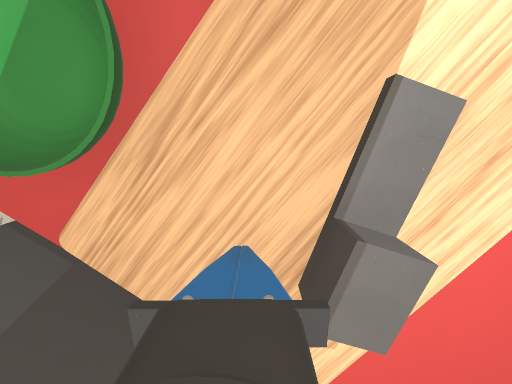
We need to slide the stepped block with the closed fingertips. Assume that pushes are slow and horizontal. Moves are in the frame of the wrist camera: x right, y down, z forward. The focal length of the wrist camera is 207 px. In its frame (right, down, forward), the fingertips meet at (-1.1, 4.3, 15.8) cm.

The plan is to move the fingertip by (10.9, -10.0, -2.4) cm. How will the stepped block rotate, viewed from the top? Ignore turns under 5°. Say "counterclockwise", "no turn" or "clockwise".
clockwise

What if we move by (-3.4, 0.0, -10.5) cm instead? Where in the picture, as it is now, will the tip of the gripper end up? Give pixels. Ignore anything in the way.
(78, 361)

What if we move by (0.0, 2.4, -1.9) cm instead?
(239, 291)
